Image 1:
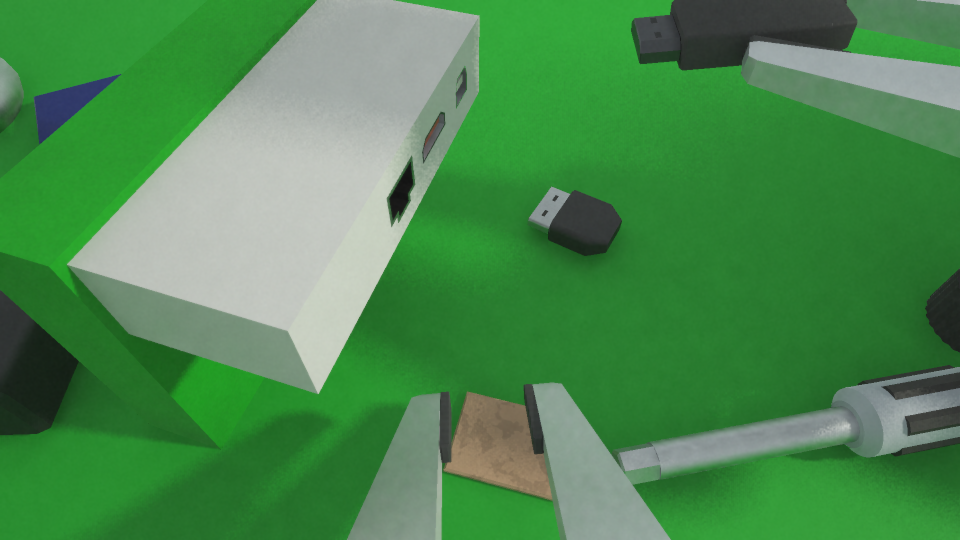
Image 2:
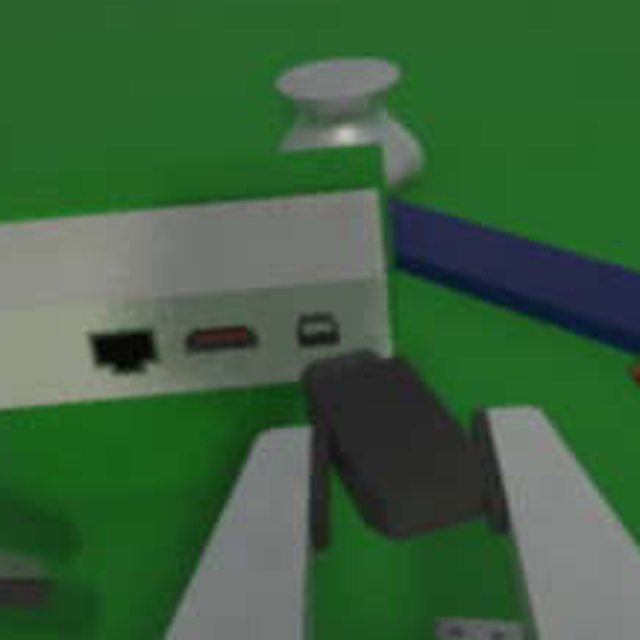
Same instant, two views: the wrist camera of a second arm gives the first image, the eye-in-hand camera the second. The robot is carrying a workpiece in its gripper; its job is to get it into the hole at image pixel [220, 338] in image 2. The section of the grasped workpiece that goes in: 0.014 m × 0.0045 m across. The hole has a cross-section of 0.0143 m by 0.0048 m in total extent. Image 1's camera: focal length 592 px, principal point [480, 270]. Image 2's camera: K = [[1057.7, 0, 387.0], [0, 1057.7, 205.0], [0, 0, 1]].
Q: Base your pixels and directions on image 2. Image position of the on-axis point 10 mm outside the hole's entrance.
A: [216, 365]
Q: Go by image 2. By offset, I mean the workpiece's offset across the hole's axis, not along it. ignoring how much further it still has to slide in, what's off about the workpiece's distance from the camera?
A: it's too close
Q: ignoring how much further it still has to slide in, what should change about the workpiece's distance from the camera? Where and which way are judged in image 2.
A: make it farther
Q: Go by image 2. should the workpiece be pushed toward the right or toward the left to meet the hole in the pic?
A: toward the left
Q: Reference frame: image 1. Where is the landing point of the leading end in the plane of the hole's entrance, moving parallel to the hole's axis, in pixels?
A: [468, 8]
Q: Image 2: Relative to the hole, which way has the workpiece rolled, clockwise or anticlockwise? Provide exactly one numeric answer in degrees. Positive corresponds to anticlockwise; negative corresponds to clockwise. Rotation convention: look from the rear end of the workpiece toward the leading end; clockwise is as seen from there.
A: 0
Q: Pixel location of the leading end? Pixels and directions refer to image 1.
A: [635, 38]
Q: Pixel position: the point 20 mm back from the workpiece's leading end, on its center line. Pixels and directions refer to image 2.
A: [377, 420]
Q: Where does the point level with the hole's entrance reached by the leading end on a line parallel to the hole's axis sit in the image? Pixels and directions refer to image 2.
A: [338, 252]
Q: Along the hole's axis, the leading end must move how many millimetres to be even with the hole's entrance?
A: 40.8 mm
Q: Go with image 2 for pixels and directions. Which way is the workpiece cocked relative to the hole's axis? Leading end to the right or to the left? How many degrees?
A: left, 15°
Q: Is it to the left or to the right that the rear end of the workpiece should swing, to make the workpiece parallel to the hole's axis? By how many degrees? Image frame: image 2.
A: left, 15°
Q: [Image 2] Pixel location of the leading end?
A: [340, 365]
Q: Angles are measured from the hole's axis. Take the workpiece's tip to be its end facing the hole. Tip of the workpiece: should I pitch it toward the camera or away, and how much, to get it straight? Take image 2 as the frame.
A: Toward, 10°
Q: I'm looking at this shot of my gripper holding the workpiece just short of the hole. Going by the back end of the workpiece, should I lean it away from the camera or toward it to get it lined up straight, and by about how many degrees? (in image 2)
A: Away from the camera, 10°
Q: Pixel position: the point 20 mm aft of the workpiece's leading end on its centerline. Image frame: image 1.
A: [725, 30]
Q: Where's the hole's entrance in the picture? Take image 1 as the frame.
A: [433, 134]
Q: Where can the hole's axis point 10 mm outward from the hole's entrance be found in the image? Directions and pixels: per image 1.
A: [473, 142]
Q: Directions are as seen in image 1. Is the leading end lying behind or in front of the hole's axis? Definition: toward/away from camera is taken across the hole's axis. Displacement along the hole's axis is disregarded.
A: behind
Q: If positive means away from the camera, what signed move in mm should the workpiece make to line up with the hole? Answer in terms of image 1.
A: -11.1 mm
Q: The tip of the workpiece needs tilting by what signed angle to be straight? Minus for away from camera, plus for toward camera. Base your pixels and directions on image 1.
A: -10°
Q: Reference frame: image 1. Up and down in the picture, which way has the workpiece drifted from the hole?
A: Up
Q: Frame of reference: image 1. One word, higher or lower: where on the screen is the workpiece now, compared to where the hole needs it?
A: higher
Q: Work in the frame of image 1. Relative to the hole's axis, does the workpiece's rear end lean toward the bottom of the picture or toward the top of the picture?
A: up
